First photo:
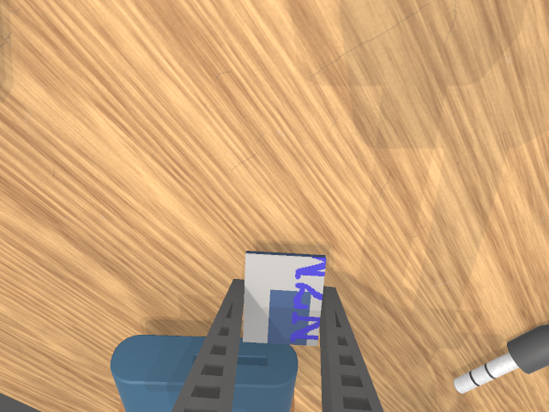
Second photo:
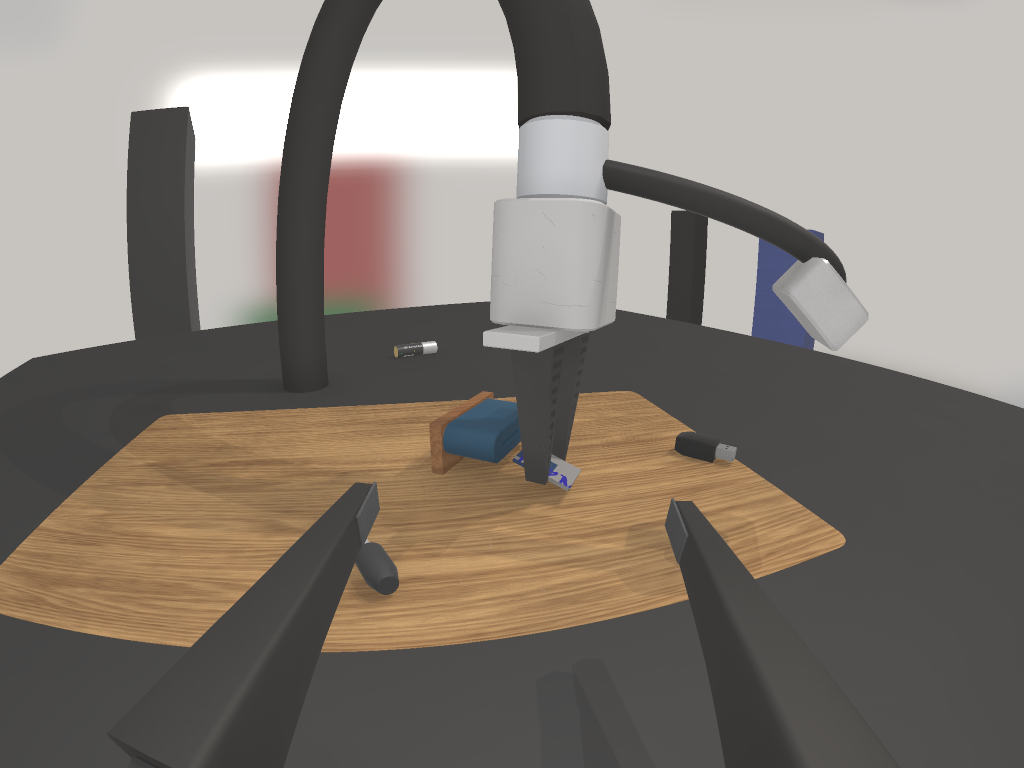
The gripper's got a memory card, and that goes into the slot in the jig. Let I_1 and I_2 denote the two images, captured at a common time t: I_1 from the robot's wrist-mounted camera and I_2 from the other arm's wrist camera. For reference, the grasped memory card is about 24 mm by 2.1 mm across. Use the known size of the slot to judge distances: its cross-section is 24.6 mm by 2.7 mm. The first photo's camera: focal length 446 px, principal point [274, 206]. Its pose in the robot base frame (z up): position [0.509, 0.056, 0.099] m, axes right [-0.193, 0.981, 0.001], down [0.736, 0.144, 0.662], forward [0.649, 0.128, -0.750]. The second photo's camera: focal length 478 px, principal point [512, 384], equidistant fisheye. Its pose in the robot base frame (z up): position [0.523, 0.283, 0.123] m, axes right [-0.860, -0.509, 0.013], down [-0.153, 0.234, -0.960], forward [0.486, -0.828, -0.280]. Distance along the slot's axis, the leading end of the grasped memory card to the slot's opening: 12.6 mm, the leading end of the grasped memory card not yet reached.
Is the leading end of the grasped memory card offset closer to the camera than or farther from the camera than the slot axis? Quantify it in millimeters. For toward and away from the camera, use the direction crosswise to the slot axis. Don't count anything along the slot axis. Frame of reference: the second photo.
Closer, 14.9 mm

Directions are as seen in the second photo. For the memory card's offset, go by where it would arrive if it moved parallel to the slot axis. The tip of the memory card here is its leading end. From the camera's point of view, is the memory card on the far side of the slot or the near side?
The near side

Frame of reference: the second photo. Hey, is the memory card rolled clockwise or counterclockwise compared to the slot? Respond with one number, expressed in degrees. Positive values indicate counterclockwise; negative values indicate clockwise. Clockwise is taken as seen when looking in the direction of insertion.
-3

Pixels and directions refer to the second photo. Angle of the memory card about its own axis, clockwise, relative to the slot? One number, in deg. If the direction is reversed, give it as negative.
3

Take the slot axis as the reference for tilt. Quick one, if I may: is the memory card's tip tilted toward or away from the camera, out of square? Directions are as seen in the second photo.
Toward
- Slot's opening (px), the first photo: [230, 359]
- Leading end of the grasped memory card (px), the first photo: [280, 342]
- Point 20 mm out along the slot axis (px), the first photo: [229, 326]
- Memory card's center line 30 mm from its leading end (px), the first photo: [285, 260]
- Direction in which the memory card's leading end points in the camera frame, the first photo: [-0.05, 0.93, 0.36]
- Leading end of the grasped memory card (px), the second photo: [521, 451]
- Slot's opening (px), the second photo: [511, 437]
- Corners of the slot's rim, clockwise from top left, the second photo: [502, 443], [519, 428], [519, 432], [502, 447]
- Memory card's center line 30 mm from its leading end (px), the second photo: [571, 478]
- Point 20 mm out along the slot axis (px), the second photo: [544, 443]
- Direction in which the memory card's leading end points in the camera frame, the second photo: [-0.86, -0.44, 0.25]
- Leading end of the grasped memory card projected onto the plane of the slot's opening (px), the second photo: [499, 447]
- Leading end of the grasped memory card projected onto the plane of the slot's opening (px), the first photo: [277, 362]

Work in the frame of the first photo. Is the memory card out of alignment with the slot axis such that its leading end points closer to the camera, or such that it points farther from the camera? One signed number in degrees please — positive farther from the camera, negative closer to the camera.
-20

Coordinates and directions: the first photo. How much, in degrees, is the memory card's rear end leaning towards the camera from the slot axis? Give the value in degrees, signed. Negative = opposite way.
-20
